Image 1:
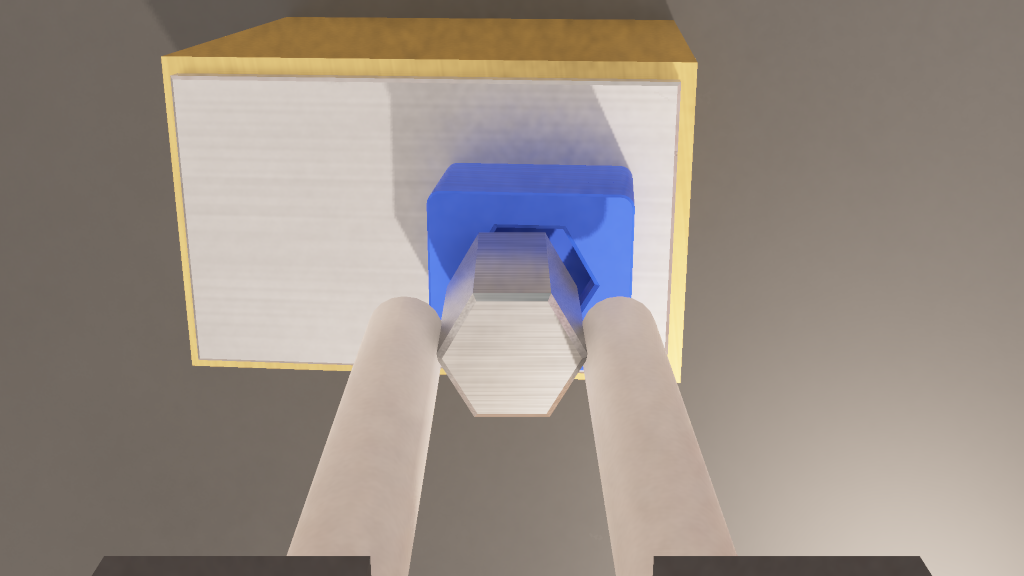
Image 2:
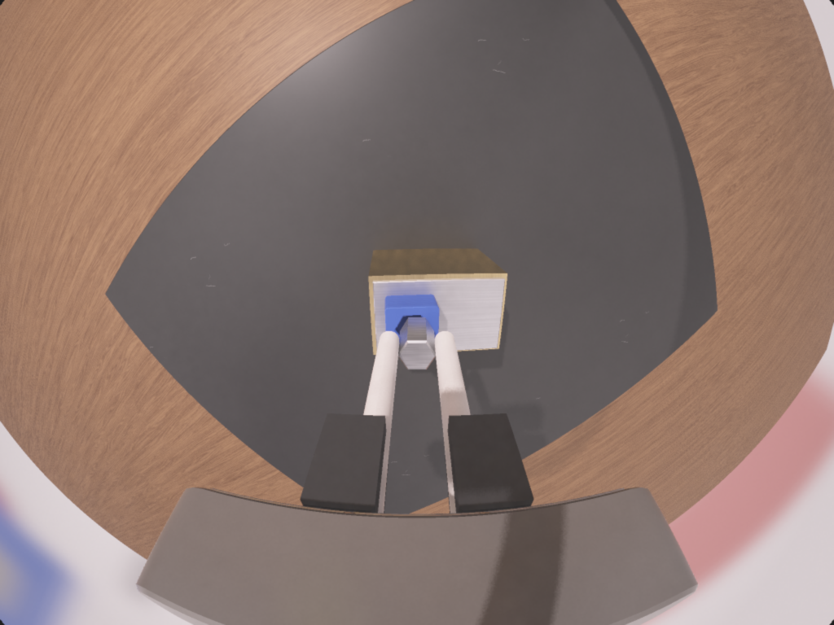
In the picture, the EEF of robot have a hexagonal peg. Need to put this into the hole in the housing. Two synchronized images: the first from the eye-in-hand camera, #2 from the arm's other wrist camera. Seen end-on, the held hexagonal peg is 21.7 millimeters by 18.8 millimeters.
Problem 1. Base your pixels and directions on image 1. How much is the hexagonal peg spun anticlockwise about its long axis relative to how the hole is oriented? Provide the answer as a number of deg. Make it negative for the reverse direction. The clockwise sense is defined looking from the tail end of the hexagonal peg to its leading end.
0
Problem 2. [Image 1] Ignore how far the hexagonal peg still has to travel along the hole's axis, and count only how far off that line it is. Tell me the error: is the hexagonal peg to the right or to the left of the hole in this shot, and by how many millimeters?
To the left, 2.8 millimeters
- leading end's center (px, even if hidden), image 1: (512, 284)
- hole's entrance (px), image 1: (529, 283)
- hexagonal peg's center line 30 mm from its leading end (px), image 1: (512, 352)
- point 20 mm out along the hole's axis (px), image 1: (519, 325)
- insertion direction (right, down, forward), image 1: [0.09, -0.32, 0.94]
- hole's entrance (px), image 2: (412, 329)
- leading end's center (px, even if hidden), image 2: (416, 330)
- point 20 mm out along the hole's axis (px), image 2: (415, 344)
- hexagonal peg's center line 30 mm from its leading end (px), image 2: (416, 354)
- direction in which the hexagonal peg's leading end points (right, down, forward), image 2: [0.00, -0.40, 0.92]
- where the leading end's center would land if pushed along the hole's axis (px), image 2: (416, 329)
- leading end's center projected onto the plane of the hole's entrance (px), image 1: (512, 282)
